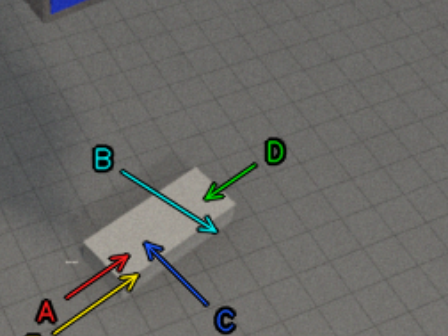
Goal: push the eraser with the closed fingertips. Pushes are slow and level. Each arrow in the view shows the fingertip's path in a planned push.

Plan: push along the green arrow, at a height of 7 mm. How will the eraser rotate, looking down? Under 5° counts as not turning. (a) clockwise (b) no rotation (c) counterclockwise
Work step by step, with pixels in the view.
The push goes from (254, 165) to (206, 198).
In the view, it goes mostly left.
The center of mass is at (159, 231).
The push's line passes through the center of mass.
Pushing left, through the center of mass, slides it with almost no turn.
Answer: b
